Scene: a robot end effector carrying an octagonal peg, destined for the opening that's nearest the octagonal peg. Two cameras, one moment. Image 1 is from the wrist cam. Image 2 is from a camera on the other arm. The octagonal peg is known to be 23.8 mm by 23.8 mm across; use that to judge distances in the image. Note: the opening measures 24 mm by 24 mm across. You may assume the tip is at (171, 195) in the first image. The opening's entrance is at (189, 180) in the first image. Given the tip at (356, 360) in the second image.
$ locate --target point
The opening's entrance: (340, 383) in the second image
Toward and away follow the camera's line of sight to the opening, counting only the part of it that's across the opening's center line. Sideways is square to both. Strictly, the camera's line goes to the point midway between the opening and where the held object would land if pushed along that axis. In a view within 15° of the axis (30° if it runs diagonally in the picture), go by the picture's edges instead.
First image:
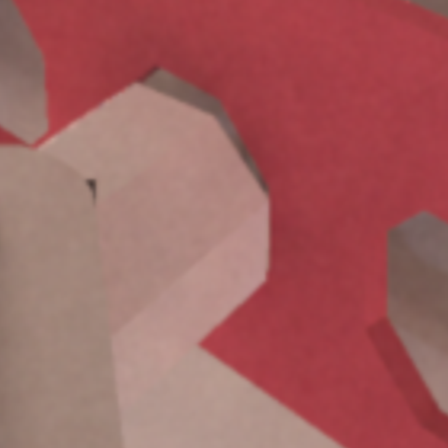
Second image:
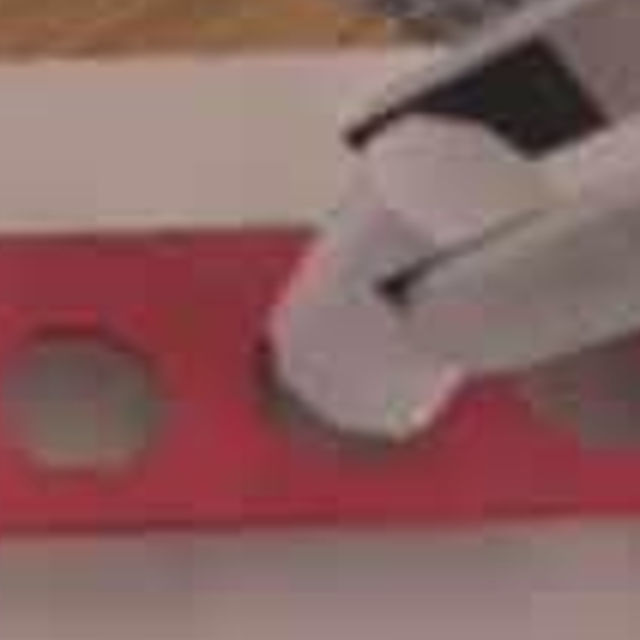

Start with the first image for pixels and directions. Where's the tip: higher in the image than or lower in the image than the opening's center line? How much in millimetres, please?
lower, 0.6 mm

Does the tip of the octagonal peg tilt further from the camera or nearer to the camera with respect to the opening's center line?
further

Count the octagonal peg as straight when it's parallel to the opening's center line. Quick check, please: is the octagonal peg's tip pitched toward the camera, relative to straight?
No

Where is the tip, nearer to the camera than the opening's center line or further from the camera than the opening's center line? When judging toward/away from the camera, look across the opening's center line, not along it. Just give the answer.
nearer

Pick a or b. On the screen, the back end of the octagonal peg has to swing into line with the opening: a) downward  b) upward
b

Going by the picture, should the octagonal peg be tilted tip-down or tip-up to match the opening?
tip-down

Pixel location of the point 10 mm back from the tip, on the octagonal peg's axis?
(113, 242)

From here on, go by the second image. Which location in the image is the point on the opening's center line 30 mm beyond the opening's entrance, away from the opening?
(380, 241)

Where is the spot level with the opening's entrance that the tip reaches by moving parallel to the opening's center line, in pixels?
(351, 378)

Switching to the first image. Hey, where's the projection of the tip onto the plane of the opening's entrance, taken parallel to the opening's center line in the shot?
(200, 180)
